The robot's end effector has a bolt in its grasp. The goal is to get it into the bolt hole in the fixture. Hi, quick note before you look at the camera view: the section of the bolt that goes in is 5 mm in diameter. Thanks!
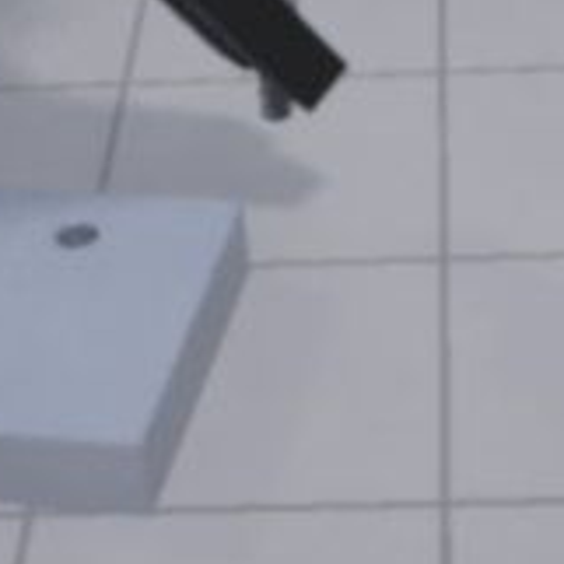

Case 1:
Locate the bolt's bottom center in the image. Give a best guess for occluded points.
(276, 114)
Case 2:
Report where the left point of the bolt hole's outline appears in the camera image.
(55, 235)
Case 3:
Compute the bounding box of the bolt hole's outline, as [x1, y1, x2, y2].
[55, 220, 98, 245]
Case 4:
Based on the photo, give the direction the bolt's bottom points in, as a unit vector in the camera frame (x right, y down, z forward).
[0.03, 0.81, 0.59]
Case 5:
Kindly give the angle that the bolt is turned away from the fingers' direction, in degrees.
36
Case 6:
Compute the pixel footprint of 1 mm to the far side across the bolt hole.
3.8
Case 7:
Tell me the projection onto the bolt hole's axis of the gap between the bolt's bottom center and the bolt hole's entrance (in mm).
6
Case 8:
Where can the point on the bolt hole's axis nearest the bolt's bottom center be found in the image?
(71, 201)
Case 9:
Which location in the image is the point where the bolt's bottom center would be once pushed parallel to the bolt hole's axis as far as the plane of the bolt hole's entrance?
(279, 145)
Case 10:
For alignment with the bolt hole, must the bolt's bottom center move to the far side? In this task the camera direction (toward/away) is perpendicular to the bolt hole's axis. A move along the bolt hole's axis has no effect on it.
no
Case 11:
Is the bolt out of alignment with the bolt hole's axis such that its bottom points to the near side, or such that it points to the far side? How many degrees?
Hard to tell from this view: somewhere between 15° to the near side and 15° to the far side. I'd look again from closer, or from another side.
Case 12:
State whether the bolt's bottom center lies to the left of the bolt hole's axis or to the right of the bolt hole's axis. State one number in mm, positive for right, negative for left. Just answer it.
32
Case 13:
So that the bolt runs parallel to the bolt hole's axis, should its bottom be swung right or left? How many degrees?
Hard to tell from this view: probably between 2° left and 27° right. I'd look again from closer, or from another side.
